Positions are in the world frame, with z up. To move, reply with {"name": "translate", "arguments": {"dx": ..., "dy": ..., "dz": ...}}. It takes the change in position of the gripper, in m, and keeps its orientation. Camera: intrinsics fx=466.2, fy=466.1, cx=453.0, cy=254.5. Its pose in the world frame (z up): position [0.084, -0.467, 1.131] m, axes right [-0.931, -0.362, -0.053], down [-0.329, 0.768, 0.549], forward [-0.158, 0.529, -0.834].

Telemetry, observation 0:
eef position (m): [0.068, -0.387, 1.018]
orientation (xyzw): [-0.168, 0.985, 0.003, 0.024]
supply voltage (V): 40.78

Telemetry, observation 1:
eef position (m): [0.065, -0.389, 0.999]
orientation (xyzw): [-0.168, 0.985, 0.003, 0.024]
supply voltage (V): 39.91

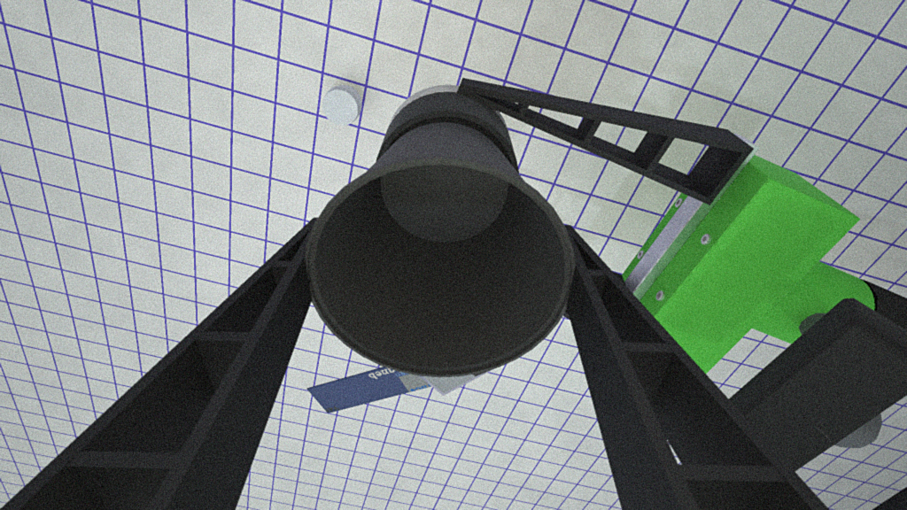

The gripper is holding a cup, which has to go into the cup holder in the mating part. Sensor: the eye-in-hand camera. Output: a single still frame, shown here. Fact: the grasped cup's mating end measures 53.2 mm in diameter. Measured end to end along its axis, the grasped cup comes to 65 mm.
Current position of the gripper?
[0.065, -0.389, 0.999]
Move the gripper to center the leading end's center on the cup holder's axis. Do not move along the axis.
{"name": "translate", "arguments": {"dx": -0.001, "dy": 0.000, "dz": 0.000}}
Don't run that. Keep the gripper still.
{"name": "translate", "arguments": {"dx": 0.000, "dy": 0.000, "dz": 0.000}}
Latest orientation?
[-0.168, 0.985, 0.003, 0.024]
